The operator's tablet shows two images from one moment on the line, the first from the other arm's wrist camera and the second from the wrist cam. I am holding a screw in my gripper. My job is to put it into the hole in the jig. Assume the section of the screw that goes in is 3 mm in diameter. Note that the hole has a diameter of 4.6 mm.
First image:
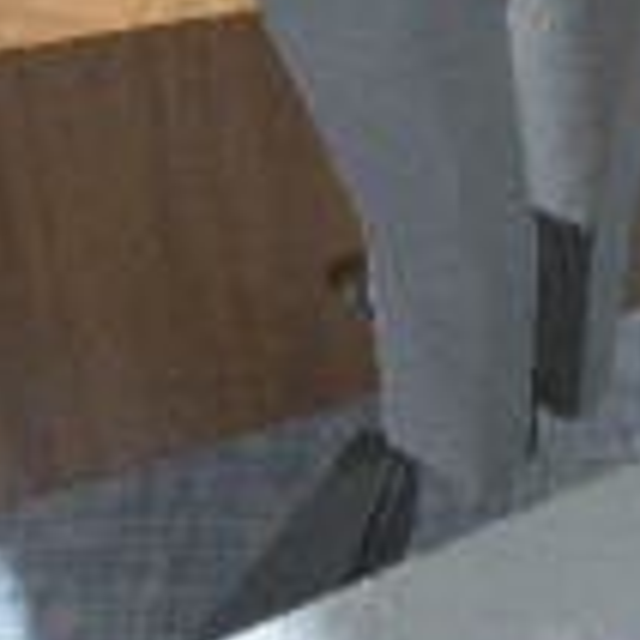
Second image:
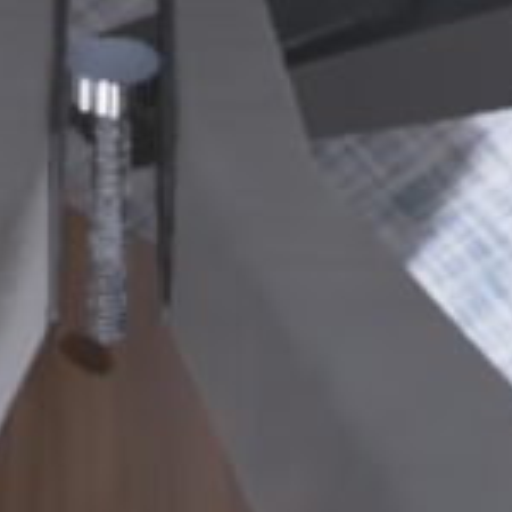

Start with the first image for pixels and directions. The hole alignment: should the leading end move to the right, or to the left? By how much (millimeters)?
right, 0.8 mm
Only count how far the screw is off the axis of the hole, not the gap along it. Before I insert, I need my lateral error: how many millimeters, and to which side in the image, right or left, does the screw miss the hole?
0.8 mm, left
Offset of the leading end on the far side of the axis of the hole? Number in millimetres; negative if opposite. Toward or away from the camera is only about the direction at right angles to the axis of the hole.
+0.1
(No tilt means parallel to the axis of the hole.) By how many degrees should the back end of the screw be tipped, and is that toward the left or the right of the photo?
23°, toward the left.
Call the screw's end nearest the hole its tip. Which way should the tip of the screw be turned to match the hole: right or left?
Right
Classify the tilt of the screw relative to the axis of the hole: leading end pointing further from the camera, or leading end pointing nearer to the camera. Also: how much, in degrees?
nearer, 11°
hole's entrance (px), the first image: (347, 274)
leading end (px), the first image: (347, 287)
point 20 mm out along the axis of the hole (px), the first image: (421, 382)
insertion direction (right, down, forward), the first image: [-0.51, -0.56, 0.65]
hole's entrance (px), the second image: (88, 349)
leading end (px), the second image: (106, 332)
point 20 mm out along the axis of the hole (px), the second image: (207, 147)
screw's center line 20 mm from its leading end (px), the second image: (111, 104)
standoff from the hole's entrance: 1.7 mm
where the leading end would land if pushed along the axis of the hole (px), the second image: (96, 349)
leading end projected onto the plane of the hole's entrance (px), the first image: (341, 278)
